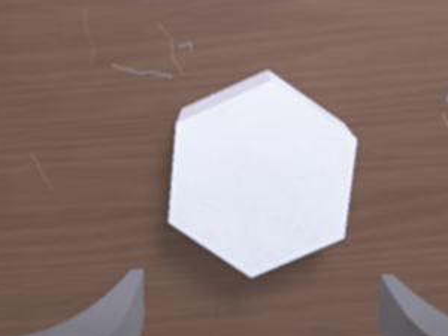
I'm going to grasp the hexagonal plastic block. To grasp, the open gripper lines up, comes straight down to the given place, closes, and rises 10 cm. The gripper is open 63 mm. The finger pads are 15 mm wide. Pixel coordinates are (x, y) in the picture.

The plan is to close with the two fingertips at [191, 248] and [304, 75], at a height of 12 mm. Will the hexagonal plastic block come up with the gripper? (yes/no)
yes
